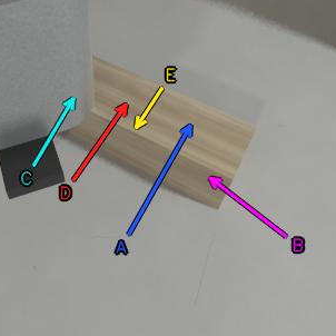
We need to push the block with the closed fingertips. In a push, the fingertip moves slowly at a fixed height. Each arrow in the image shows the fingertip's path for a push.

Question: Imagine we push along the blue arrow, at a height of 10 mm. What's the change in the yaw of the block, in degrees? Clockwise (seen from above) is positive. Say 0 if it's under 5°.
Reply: -43
